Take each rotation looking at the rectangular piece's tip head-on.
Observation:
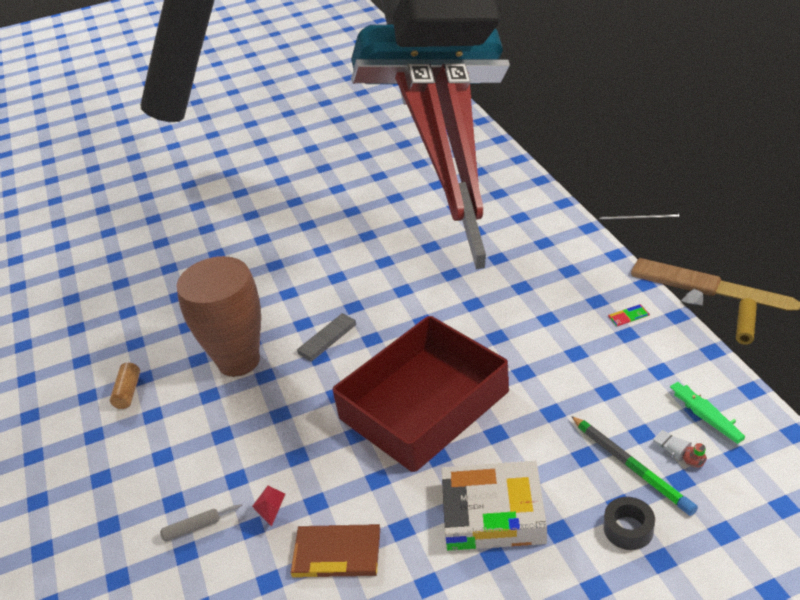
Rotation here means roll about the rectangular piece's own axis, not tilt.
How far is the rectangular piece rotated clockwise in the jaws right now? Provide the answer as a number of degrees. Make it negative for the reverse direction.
-15.1
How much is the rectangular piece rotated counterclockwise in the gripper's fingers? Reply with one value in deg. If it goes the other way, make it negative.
15.1
